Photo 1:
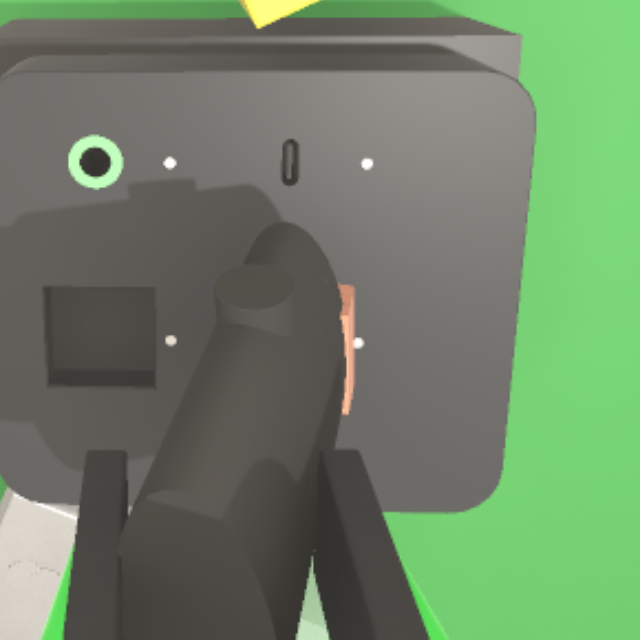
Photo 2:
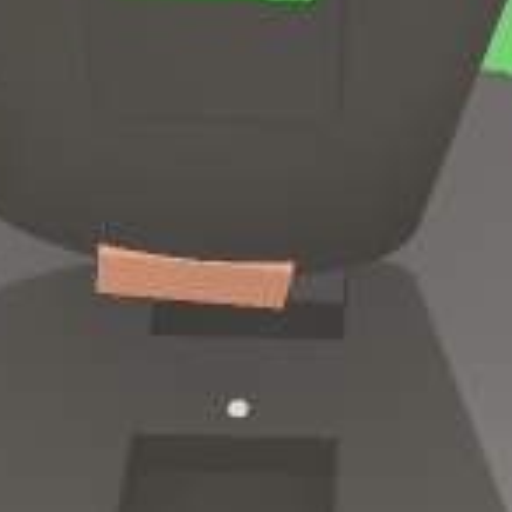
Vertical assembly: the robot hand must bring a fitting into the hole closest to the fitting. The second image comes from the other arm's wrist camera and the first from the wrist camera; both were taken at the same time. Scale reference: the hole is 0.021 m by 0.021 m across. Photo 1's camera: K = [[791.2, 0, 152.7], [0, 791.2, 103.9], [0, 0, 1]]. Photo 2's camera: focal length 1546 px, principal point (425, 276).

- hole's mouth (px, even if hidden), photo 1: (285, 341)
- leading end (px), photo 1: (297, 323)
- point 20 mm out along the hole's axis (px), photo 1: (299, 402)
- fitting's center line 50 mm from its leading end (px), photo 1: (223, 562)
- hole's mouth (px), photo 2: (254, 272)
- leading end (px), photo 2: (195, 225)
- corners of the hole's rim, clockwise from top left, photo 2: (174, 212), (347, 216), (341, 337), (152, 333)
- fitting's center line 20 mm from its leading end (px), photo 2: (210, 125)
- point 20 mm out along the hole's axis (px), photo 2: (246, 132)
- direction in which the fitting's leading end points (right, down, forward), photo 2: [-0.21, 0.49, 0.85]
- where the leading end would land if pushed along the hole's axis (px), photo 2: (198, 262)
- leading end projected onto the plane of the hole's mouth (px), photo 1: (293, 309)
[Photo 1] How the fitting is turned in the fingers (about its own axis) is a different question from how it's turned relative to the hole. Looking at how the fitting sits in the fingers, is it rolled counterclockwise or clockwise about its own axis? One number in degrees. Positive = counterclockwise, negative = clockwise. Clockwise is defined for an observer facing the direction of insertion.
5
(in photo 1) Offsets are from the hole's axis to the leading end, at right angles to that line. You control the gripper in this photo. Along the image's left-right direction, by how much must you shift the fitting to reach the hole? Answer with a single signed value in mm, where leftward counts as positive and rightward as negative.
+3.1 mm
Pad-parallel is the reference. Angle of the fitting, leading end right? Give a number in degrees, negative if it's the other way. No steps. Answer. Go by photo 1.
20
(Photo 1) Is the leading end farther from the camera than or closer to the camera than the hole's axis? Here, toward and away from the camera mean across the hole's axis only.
closer
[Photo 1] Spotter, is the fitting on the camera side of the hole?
Yes
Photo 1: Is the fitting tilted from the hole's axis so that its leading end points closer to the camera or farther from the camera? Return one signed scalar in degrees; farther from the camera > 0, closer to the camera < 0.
-6
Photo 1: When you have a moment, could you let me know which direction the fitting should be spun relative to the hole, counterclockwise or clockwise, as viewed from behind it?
Clockwise
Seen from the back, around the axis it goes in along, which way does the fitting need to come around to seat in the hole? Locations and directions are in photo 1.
Clockwise
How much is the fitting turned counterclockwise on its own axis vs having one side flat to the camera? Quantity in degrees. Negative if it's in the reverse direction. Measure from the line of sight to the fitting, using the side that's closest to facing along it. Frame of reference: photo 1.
15
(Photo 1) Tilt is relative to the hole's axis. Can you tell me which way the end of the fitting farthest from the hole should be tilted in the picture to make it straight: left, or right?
Right
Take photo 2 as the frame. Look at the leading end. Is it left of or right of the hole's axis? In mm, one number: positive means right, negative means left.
-6.4
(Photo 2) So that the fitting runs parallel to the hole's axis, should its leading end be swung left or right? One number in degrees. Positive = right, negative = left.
8
